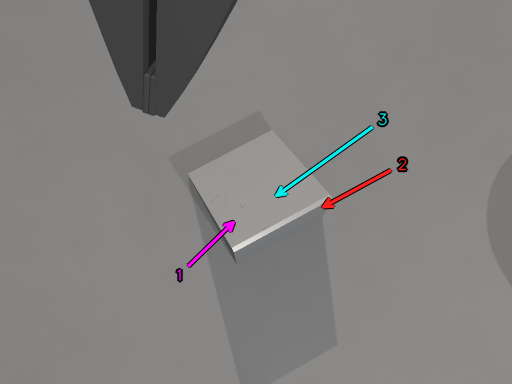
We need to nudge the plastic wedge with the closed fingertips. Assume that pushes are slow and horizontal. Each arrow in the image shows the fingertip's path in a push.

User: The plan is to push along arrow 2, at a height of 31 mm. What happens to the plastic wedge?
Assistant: It slides, and turns clockwise by about 10° (seen from above).
